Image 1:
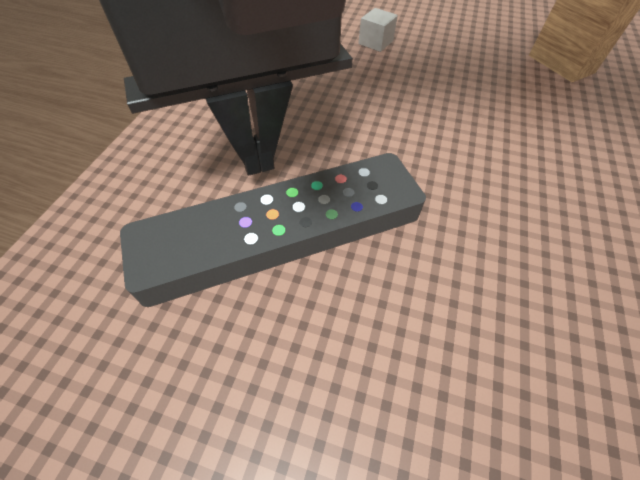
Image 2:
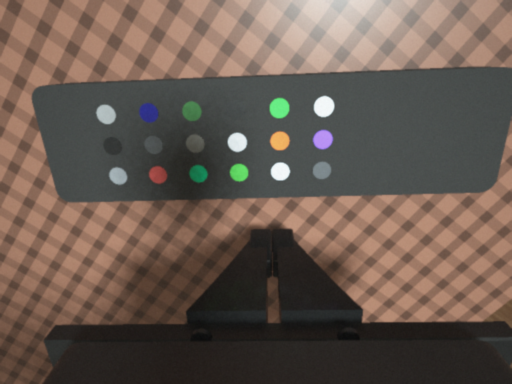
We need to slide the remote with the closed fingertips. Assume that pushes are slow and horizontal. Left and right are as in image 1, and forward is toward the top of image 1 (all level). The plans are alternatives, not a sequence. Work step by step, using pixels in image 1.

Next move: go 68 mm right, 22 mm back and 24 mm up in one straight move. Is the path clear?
Path of the gripper's tip: (260, 169) to (370, 167)
Height above the table: 14 mm to 37 mm
Nothing is in the way.
Answer: Yes

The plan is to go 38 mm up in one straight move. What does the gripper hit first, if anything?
Path of the gripper's tip: (260, 169) to (251, 120)
Height above the table: 14 mm to 52 mm
Nothing is in the way.
Answer: Nothing

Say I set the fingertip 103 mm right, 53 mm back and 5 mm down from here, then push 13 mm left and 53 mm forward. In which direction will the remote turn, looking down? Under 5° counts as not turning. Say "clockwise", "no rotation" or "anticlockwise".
Center of mass: (280, 222)
Path: (428, 241) to (394, 174)
Looking along the push, its line passes 81 mm right of the center of mass.
Pushing on the right turns it counterclockwise.
Answer: anticlockwise

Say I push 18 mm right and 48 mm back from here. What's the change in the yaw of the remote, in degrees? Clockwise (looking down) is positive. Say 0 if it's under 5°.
Center of mass: (280, 222)
Path: (260, 169) to (284, 228)
The line of the push goes through the center of mass.
That leaves almost no lever to turn it.
Answer: 0

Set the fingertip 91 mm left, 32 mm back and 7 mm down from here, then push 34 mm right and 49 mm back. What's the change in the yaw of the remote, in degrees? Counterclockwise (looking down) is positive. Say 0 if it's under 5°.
Center of mass: (280, 222)
Path: (108, 213) to (140, 284)
Looking along the push, its line passes 84 mm right of the center of mass.
Pushing on the right turns it counterclockwise.
Answer: 19

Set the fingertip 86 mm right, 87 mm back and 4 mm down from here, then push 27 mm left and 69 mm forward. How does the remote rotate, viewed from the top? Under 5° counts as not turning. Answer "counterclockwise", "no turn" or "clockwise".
Center of mass: (280, 222)
Path: (408, 293) to (351, 194)
Looking along the push, its line passes 49 mm right of the center of mass.
Pushing on the right turns it counterclockwise.
Answer: counterclockwise
